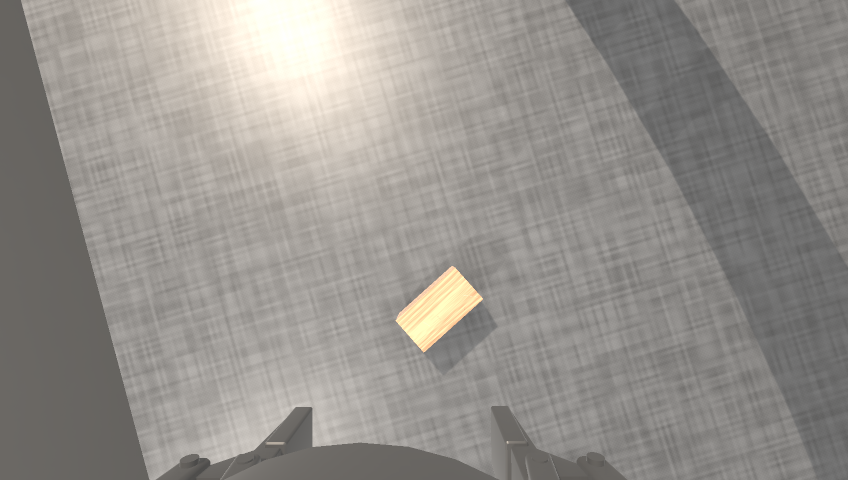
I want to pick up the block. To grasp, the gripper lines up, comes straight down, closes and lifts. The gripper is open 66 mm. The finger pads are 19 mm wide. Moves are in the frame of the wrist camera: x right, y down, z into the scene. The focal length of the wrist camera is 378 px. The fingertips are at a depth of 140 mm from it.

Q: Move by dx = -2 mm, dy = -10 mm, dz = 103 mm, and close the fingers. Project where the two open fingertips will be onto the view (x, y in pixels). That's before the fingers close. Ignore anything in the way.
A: (356, 337) and (458, 336)

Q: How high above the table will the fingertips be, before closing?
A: 40 mm

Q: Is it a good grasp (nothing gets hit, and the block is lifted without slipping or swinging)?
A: No.
